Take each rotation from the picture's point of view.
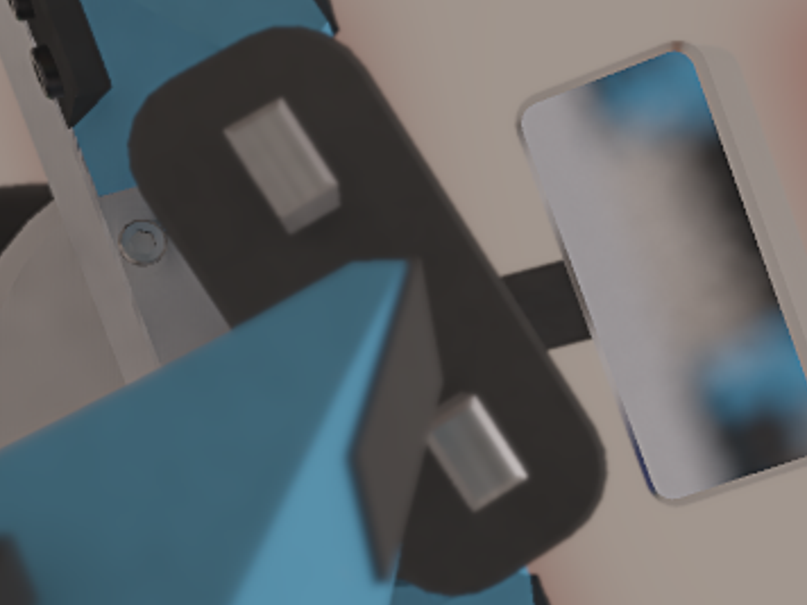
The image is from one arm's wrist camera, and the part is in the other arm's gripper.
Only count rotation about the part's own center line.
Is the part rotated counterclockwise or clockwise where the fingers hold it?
counterclockwise
